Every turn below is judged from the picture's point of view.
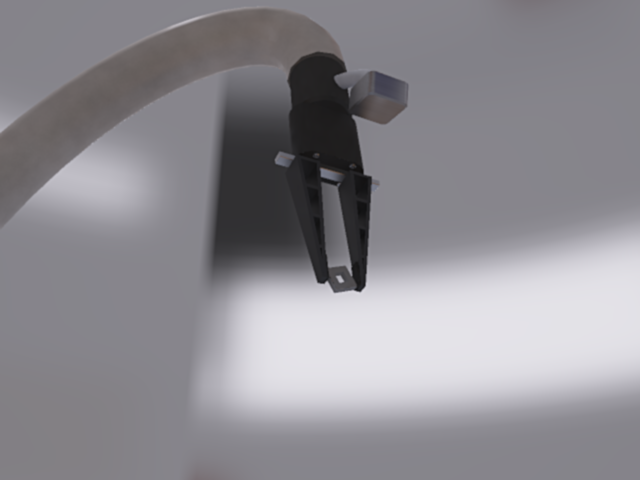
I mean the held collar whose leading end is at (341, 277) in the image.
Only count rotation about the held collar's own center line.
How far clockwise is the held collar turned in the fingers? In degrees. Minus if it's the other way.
-23
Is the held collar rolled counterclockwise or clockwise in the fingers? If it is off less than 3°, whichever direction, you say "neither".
counterclockwise
